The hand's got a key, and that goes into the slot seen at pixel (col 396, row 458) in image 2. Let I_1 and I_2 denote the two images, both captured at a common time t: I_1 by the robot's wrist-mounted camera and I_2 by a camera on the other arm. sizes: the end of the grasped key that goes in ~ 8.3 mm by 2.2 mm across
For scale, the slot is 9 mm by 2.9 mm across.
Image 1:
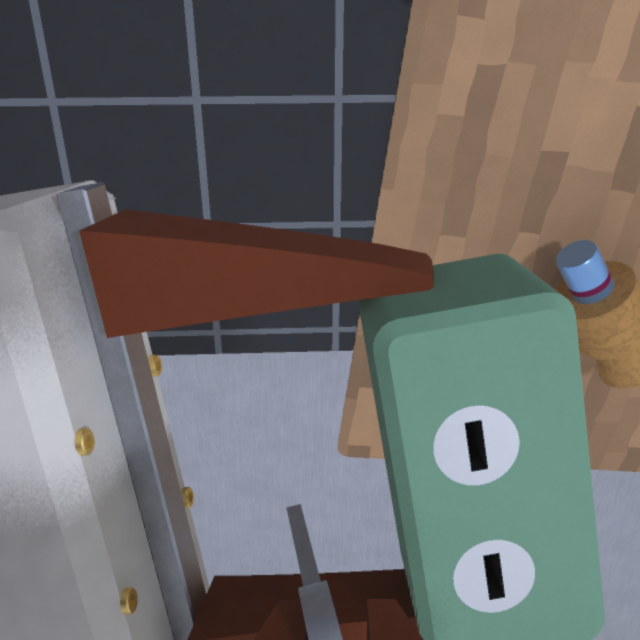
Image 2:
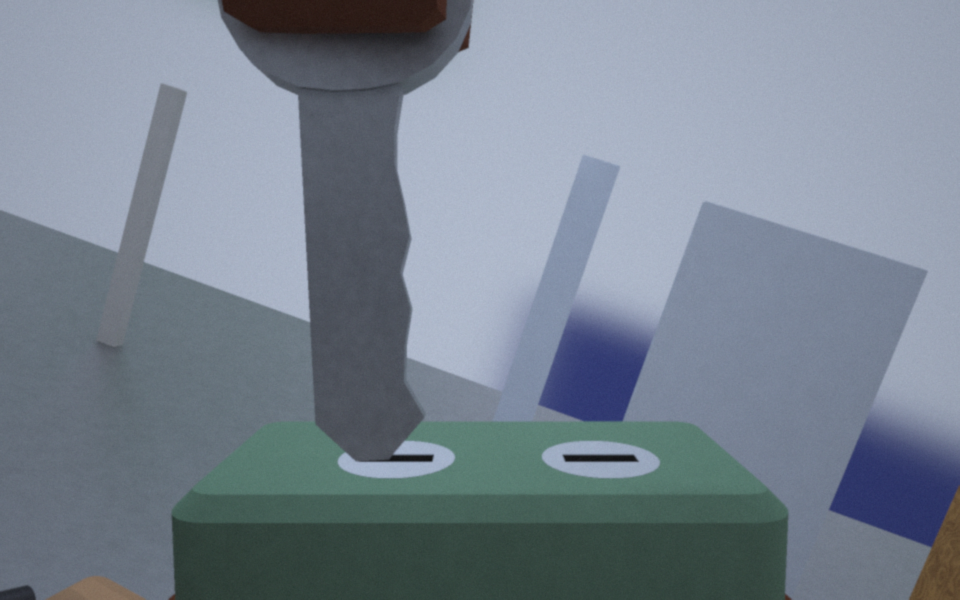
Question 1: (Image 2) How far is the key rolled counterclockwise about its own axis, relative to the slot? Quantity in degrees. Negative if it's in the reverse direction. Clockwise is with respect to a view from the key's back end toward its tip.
+1
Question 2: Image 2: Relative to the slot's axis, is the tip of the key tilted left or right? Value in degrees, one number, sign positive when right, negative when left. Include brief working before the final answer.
Tip at (374, 457)
30 mm back along its center line: (353, 76)
If it were straight, that would be at (368, 61)
The difference has a component of 16.9 px left
At about 13.28 px/mm, that's 16.9 / 13.28 = 1.3 mm
Its back end leans asin(1.3 / 30) = 2° that way, so its tip points right
Answer: +2
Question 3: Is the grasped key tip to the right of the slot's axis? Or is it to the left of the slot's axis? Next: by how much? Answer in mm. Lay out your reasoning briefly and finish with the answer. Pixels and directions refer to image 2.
Tip at (374, 457), slot at (396, 458)
Gap along the axis ≈ 10.1 mm
Pushed straight in, it lands at (375, 581)
Its miss has a component of 21.5 px left
Scale that way ≈ 9.96 px/mm
Offset = 21.5 / 9.96 = 2.2 mm
Answer: Left, 2.2 mm
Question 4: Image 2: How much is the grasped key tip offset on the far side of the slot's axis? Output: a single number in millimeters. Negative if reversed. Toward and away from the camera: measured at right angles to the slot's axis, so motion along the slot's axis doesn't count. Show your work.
Image 2: tip at (374, 457), slot at (396, 458)
Image 1: tip at (297, 521), slot at (476, 445)
Let g be the gap along the axis, d the offset away from image 2's camera, and s the offset to the right in image 2
s ≈ -2.2 mm
In image 2 it looks 0.1 mm out along the axis: 0.95 g + 0.31 d = 0.1
In image 1 it looks -29.7 mm across the axis (right is positive): 0.98 d - 0.17 s = -29.7
Solving: g = 10.1 mm, d = -30.7 mm
Answer: -30.7
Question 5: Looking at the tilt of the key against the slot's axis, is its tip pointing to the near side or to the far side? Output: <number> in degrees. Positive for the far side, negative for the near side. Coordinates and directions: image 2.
-7
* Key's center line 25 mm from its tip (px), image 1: (319, 614)
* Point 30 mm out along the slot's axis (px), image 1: (529, 547)
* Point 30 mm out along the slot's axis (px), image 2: (394, 213)
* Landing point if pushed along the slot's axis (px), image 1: (296, 489)
